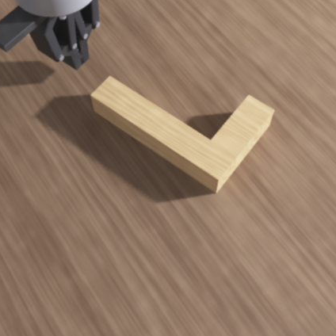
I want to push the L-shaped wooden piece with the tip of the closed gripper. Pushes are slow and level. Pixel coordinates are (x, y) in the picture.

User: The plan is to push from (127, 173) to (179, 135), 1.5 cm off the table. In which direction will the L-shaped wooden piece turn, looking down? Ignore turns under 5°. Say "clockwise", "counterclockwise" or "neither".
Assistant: neither
